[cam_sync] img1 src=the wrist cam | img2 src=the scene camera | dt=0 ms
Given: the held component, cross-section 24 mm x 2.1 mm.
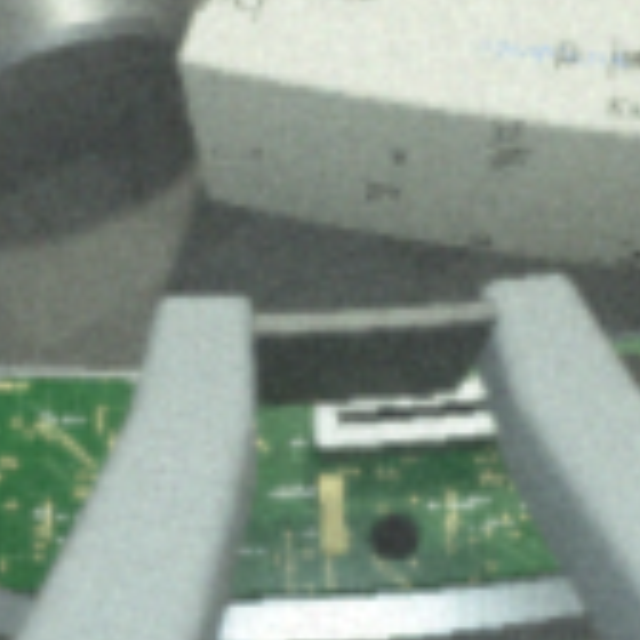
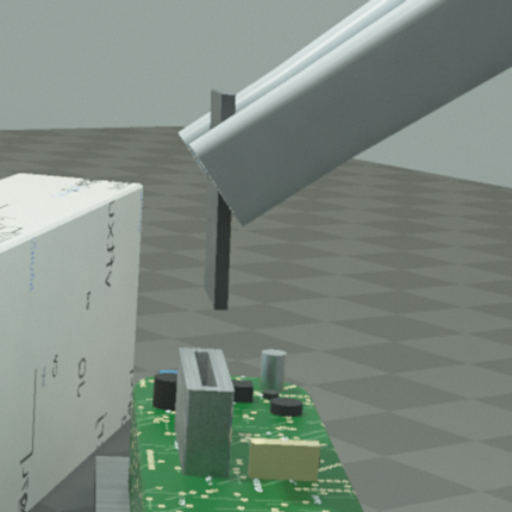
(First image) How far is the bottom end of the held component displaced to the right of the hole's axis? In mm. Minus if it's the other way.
-10
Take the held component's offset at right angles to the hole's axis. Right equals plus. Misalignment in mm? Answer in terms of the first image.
-10 mm
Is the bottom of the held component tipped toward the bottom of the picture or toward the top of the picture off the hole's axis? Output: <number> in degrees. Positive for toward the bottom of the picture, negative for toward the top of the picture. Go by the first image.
1.3
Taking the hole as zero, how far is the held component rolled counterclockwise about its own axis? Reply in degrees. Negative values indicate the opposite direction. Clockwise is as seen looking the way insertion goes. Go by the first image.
0.0
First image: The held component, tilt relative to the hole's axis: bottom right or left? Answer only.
left
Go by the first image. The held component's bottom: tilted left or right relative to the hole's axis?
left
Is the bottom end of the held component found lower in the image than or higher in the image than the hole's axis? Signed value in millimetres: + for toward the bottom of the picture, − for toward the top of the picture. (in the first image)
0
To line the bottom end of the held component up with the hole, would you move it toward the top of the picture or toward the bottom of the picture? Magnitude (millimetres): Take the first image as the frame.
0 mm
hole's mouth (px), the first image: (432,411)
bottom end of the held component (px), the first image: (354,396)
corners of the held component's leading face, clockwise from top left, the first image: (251,392), (454,381), (456,397), (252,408)
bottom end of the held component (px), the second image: (215,299)
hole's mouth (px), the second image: (205,368)
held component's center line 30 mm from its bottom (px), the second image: (222,104)
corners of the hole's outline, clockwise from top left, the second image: (193,351), (208,352), (217,387), (202,386)
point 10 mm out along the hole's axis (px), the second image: (209,308)
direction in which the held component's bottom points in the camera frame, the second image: [-0.03, 0.99, 0.16]
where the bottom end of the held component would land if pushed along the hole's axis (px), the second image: (210,383)
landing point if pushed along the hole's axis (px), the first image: (353,418)
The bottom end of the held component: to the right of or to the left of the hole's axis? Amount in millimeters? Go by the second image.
right, 1 mm
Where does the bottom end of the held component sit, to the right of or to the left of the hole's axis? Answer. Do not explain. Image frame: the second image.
right
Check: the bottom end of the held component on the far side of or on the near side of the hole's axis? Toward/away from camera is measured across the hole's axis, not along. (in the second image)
near side
